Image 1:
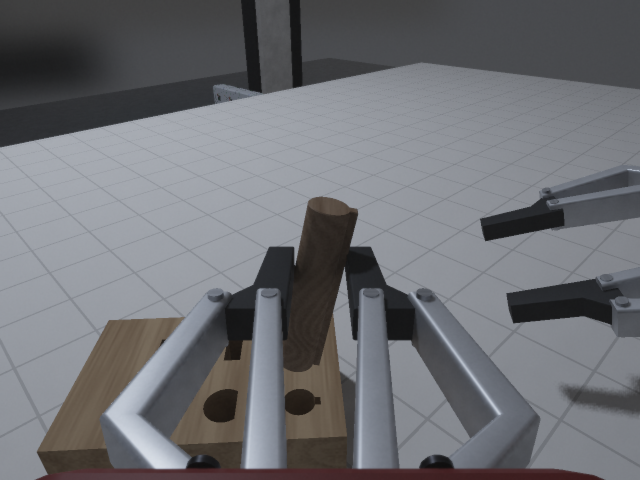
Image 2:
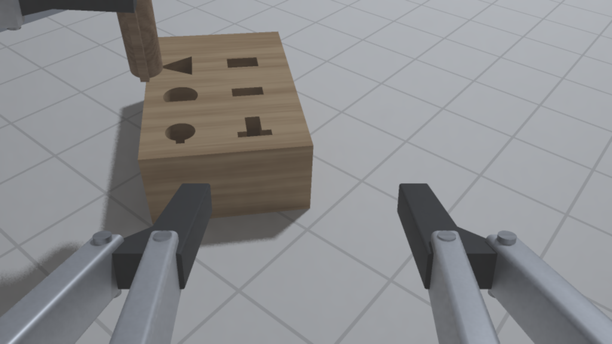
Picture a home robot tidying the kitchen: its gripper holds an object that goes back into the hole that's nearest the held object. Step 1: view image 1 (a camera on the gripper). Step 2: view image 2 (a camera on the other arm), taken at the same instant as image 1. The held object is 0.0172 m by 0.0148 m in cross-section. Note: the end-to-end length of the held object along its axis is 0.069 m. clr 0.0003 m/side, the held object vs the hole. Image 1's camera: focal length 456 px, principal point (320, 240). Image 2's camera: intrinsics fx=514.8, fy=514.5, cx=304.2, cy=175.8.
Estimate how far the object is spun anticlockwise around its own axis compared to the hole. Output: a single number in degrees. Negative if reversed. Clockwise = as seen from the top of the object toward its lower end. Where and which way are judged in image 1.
-3

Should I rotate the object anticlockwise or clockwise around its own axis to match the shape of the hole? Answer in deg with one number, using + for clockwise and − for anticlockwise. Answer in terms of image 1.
-3

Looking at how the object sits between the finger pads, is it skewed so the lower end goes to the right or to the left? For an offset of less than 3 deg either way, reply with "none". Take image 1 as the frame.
Left

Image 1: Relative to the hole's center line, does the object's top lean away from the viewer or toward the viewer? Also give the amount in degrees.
1 deg away

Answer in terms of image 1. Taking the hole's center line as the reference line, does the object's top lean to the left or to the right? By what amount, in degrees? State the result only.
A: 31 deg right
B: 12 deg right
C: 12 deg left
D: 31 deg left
B

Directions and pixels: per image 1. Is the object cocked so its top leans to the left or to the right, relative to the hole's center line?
Right

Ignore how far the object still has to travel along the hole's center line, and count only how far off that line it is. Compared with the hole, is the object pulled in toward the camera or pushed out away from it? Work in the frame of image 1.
Pulled in
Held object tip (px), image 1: (295, 359)
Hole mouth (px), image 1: (299, 401)
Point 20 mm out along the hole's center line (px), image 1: (297, 370)
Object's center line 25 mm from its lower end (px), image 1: (306, 309)
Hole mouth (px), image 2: (180, 131)
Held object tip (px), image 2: (146, 68)
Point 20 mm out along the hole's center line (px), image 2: (175, 98)
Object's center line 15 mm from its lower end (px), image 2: (141, 41)
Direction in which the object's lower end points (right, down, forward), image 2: [-0.08, 0.61, 0.79]
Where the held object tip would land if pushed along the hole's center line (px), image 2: (158, 133)
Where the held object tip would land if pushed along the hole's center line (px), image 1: (298, 420)
